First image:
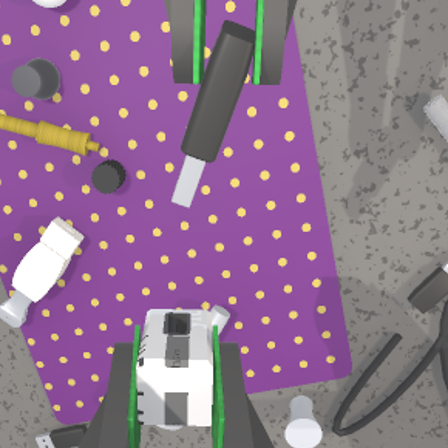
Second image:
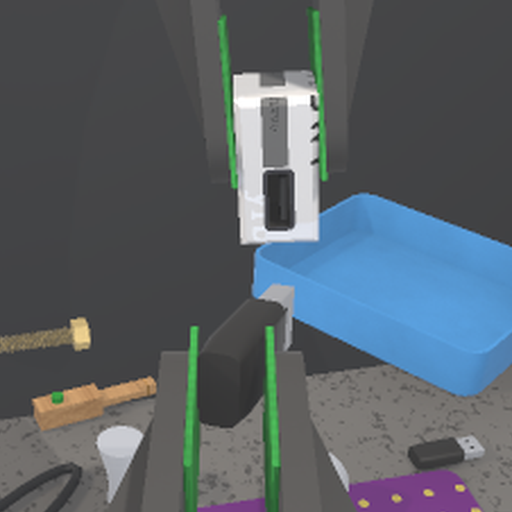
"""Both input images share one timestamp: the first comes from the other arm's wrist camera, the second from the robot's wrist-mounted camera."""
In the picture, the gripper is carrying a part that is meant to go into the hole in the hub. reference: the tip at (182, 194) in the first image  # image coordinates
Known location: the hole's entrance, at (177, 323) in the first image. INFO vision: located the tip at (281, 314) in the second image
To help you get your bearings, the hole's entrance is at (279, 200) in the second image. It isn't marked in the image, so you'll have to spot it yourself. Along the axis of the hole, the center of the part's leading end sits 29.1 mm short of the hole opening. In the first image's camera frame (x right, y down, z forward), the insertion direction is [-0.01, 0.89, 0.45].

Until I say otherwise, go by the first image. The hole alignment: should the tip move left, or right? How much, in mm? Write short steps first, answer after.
Tip at (182, 194), hole at (177, 323)
Gap along the axis ≈ 29.1 mm
Pushed straight in, it lands at (181, 308)
Its miss has a component of 4.1 px right
Scale that way ≈ 3.96 px/mm
Offset = 4.1 / 3.96 = 1.0 mm
So: Left, 1.0 mm

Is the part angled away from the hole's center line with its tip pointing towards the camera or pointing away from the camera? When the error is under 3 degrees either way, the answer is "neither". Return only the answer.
Away

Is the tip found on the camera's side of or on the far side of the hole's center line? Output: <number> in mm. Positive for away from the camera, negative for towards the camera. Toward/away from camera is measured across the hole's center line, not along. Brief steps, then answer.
The first image: tip at (182, 194), hole at (177, 323)
The second image: tip at (281, 314), hole at (279, 200)
Let g be the gap along the axis, d the offset away from the first image's camera, and s the offset to the right in the first image
s ≈ 1.0 mm
In the first image it looks 30.6 mm out along the axis: 0.92 g + 0.39 d = 30.6
In the second image it looks 21.4 mm out along the axis: 0.43 g + 0.9 d - 0.02 s = 21.4
Solving: g = 29.1 mm, d = 9.9 mm
So: 9.9

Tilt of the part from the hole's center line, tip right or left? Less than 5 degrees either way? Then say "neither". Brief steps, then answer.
Tip at (182, 194)
30 mm back along its center line: (227, 67)
If it were straight, that would be at (184, 55)
The difference has a component of 42.0 px right
At about 4.68 px/mm, that's 42.0 / 4.68 = 9.0 mm
Its back end leans asin(9.0 / 30) = 17° that way, so its tip points left
So: Left
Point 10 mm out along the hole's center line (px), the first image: (177, 284)
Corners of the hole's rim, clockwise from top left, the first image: (168, 313), (187, 314), (186, 333), (166, 333)
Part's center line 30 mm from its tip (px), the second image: (231, 373)
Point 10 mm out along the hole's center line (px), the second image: (280, 222)
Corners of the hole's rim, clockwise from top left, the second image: (267, 173), (290, 172), (290, 226), (268, 227)
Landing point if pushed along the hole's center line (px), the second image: (276, 242)

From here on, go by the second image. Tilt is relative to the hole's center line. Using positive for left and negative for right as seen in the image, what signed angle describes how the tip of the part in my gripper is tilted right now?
-17°

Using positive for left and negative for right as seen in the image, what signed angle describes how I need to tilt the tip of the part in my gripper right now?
17°
